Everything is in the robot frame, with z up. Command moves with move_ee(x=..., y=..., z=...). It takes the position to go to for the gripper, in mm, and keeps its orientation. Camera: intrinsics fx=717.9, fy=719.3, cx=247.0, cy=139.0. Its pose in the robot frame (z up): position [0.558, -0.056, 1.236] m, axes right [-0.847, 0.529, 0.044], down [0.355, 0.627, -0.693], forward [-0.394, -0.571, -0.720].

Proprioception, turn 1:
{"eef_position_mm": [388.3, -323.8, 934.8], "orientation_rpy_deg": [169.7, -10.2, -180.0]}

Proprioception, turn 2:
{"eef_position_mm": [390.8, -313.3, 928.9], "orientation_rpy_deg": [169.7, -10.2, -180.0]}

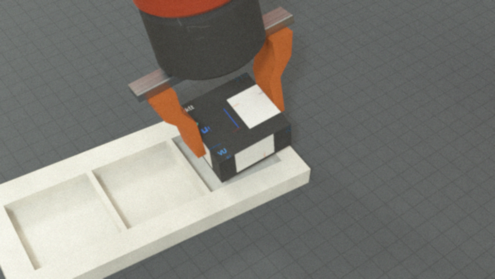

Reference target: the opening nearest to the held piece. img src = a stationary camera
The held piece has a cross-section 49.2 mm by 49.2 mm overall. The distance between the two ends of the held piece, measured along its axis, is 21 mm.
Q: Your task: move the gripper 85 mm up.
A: move_ee(x=390.8, y=-313.3, z=1013.9)
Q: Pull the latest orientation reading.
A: [169.7, -10.2, -180.0]
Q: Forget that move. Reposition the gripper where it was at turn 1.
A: move_ee(x=388.3, y=-323.8, z=934.8)
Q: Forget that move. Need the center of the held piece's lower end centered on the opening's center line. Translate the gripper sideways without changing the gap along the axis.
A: move_ee(x=398.1, y=-312.8, z=928.9)
